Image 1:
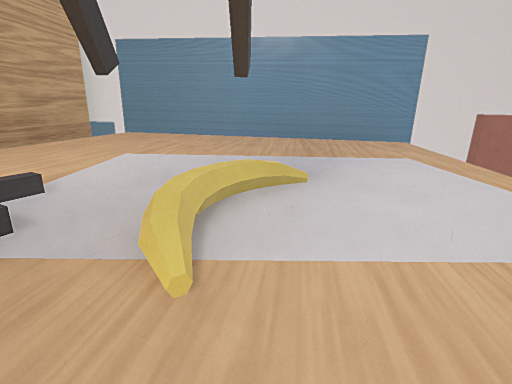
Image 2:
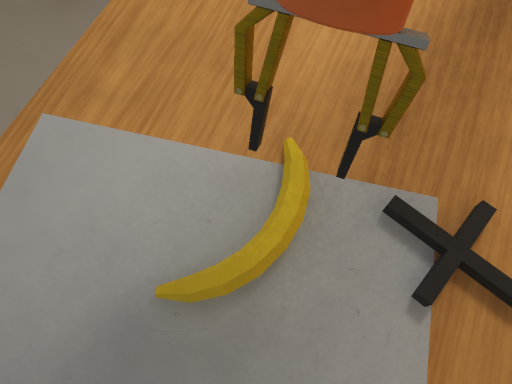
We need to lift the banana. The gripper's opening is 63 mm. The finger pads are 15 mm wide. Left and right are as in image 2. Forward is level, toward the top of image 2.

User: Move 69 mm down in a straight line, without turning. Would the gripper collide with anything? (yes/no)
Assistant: no
